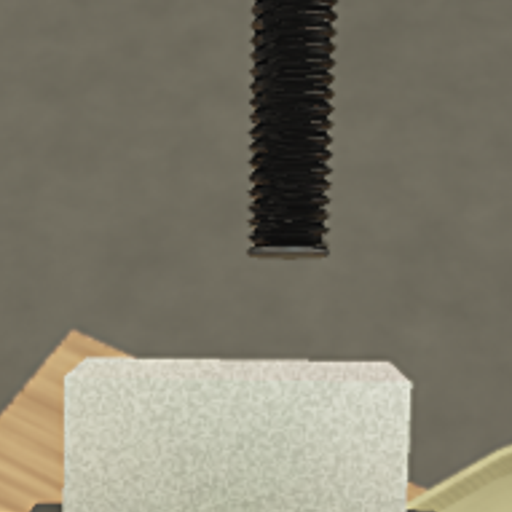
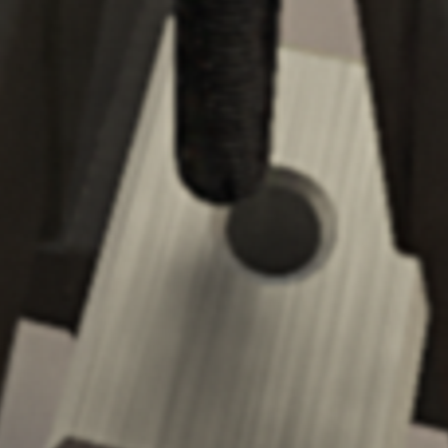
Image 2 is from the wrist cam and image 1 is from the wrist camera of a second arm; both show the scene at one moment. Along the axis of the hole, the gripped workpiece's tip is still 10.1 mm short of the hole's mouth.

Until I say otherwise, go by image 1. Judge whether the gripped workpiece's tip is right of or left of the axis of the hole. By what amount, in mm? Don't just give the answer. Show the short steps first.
Tip at [287, 256], hole at [238, 363]
Gap along the axis ≈ 10.1 mm
Pushed straight in, it lands at [284, 364]
Its miss has a component of 46.7 px right
Scale that way ≈ 10.61 px/mm
Offset = 46.7 / 10.61 = 4.4 mm
Answer: Right, 4.4 mm
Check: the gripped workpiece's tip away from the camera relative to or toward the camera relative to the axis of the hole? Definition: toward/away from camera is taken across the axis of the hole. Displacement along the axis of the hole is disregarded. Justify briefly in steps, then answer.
Image 1: tip at [287, 256], hole at [238, 363]
Image 2: tip at [222, 165], hole at [273, 223]
Let g be the gap along the axis, d the offset away from image 1's camera, and s the offset to the right in image 1
s ≈ 4.4 mm
In image 1 it looks 10.0 mm out along the axis: 1.0 g - 0.02 d = 10.0
In image 2 it looks 4.2 mm out along the axis: 0.42 g - 0.89 d + 0.14 s = 4.2
Solving: g = 10.0 mm, d = 0.7 mm
Answer: Away
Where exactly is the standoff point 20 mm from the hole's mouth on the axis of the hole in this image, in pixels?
[243, 145]
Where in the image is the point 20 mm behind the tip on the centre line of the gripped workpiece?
[293, 32]
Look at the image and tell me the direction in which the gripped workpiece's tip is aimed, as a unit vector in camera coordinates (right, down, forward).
[-0.01, 0.99, 0.15]
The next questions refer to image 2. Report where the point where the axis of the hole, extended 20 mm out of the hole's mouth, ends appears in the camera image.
[281, 109]
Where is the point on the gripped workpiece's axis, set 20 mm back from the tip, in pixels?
[226, 32]
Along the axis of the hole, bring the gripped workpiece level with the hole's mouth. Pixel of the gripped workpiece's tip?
[221, 219]
